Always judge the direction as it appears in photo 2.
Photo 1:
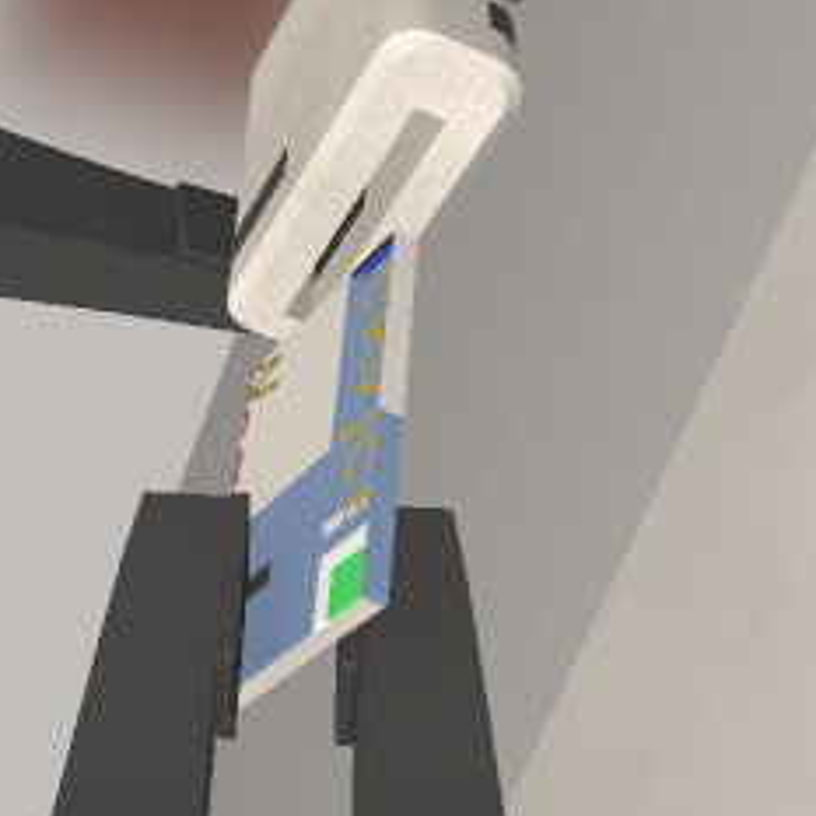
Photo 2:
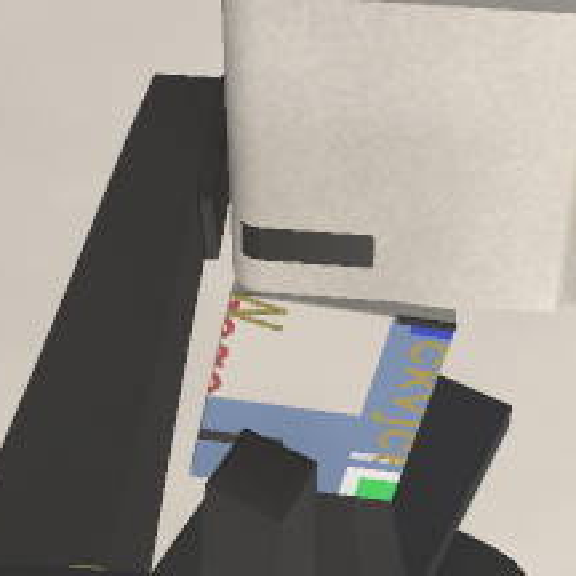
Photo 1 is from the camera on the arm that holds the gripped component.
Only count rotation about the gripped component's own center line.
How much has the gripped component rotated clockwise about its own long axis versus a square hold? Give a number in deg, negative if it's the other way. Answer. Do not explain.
-27
